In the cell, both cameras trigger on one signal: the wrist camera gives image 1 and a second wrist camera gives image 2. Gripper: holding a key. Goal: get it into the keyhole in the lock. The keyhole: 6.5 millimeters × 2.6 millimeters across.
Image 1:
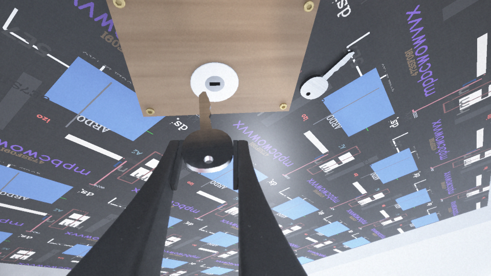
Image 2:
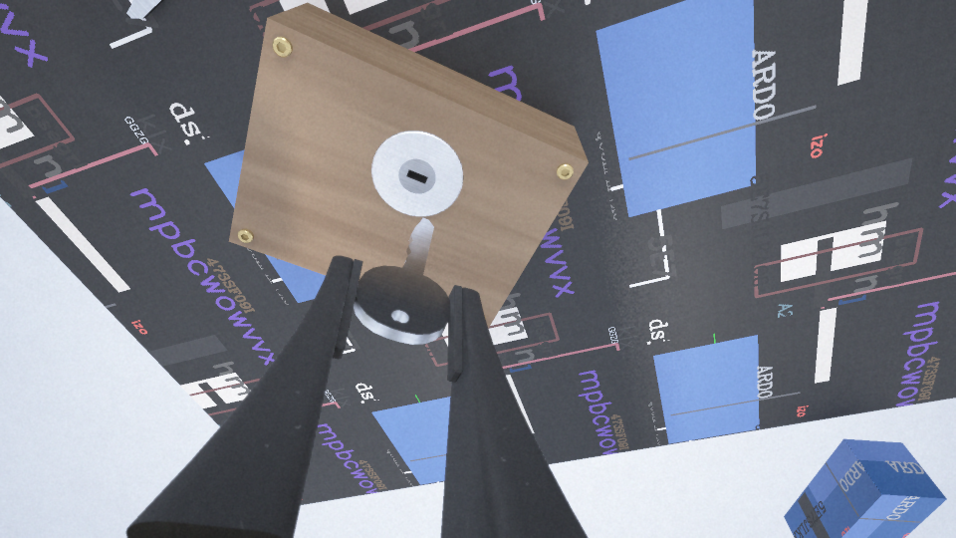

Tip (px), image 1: (204, 93)
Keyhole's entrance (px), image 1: (214, 83)
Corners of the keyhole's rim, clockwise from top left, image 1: (209, 82), (220, 82), (220, 85), (209, 85)
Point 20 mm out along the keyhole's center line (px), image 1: (216, 105)
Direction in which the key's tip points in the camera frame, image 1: [-0.15, -0.76, 0.64]
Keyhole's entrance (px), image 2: (417, 176)
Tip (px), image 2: (424, 221)
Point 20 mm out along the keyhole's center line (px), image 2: (408, 205)
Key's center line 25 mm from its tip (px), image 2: (412, 267)
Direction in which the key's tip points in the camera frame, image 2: [0.04, -0.56, 0.83]
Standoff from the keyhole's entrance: 15.3 mm
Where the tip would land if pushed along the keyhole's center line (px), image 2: (430, 199)
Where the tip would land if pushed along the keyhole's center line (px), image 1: (203, 76)
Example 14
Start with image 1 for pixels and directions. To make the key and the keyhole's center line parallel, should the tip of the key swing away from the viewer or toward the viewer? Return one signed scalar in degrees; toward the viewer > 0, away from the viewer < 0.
0.0
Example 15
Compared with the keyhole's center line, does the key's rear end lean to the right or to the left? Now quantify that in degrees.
0.5° right
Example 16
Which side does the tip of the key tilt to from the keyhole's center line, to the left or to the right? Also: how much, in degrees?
0.5° left
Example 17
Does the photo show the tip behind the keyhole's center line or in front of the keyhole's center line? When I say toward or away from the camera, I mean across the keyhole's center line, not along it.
In front
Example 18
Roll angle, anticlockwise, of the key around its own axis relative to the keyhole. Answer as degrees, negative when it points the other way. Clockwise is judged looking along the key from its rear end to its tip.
2.0
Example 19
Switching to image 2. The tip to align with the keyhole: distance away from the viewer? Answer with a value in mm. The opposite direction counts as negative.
-6.4
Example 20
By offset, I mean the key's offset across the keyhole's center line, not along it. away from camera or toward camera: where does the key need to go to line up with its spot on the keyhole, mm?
toward camera, 6.4 mm
